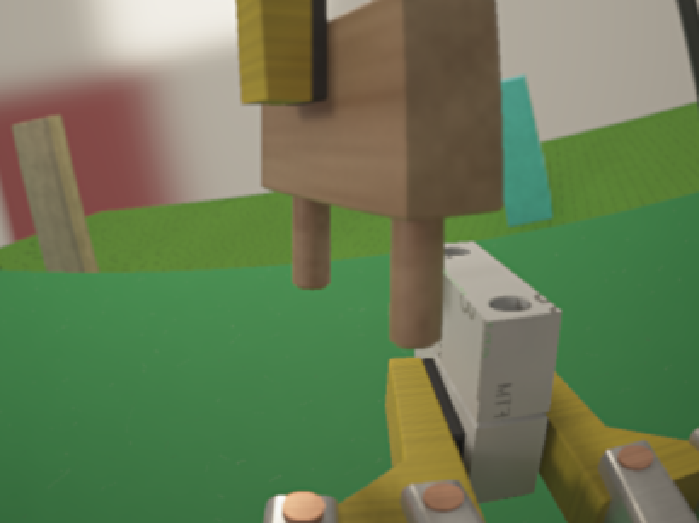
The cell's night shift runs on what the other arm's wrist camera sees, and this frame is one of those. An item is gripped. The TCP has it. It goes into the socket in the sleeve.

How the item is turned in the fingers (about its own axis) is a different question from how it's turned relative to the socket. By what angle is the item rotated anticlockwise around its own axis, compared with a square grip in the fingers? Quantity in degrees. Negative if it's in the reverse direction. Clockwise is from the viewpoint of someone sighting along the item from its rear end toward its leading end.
0
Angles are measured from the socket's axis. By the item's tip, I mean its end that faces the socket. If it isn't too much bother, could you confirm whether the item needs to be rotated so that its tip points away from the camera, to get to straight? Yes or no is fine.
Yes
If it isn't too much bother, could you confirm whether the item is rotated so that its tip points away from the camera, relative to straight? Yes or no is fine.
No
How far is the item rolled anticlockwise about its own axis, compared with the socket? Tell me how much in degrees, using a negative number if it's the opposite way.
20
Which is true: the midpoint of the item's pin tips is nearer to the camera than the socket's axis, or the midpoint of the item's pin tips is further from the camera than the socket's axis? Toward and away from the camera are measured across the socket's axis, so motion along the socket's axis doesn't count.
Nearer
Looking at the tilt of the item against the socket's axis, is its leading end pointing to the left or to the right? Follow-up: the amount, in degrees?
Right, 1°
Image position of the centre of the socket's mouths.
(478, 273)
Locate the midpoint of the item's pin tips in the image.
(354, 310)
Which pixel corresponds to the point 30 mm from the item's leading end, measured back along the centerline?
(354, 62)
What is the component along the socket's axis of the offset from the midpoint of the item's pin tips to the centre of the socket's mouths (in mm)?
1.5 mm
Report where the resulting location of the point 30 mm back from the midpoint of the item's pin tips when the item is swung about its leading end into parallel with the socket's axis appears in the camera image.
(357, 60)
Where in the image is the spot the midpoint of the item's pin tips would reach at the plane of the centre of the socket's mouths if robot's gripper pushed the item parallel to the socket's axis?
(354, 322)
